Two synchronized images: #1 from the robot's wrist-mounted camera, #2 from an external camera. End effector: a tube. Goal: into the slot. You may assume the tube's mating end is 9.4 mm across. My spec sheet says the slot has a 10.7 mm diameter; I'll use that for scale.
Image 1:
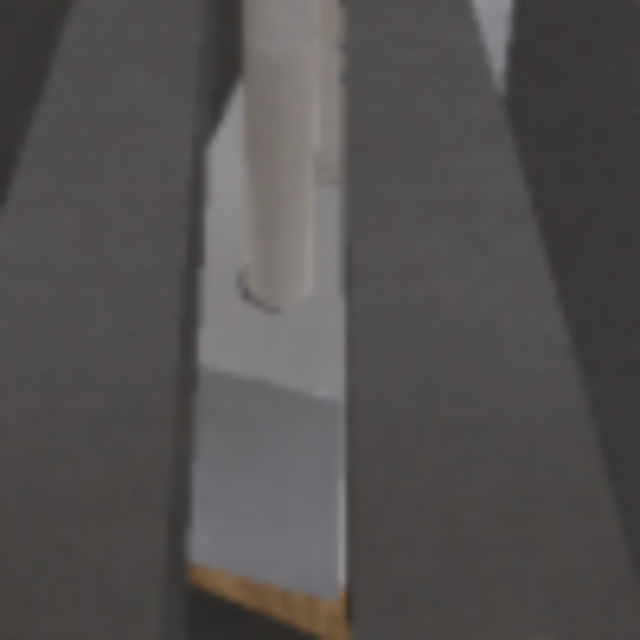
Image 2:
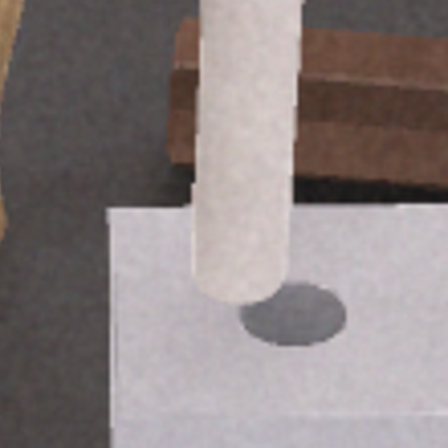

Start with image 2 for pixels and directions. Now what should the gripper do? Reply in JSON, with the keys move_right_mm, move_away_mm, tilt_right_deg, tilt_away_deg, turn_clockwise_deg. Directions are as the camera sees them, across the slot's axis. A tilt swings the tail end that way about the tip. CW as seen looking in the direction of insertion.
{"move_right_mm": 5.5, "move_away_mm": 3.3, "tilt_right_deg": -2, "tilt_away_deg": 0, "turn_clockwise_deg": 0}
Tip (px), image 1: (279, 286)
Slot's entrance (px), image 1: (272, 279)
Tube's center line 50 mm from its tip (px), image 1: (280, 32)
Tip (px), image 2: (238, 277)
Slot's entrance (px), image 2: (293, 312)
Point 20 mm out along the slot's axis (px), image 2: (296, 145)
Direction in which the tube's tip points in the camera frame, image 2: [-0.08, 0.71, 0.70]
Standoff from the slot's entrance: 0.7 cm
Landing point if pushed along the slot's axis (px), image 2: (237, 331)
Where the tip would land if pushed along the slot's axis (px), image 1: (279, 313)

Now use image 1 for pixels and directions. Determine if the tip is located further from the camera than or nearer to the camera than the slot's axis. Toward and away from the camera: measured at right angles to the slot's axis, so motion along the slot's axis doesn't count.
Nearer

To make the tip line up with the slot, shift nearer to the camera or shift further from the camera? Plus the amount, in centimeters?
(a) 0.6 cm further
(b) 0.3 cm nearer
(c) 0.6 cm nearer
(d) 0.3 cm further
a
